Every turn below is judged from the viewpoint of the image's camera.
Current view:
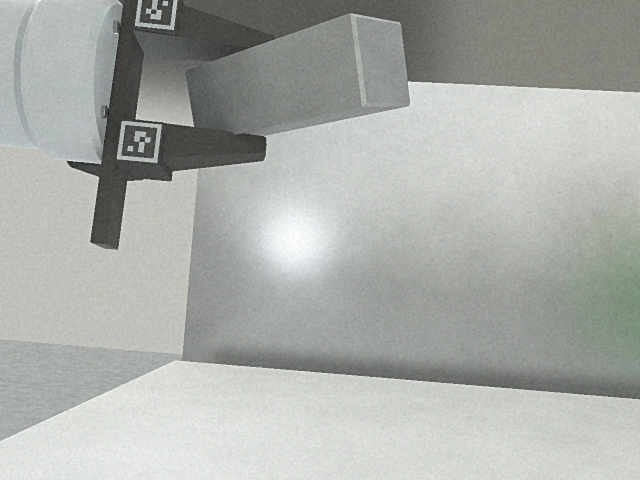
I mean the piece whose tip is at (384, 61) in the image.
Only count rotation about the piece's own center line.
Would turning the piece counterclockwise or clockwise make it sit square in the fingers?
Clockwise

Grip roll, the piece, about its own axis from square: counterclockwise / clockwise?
Counterclockwise
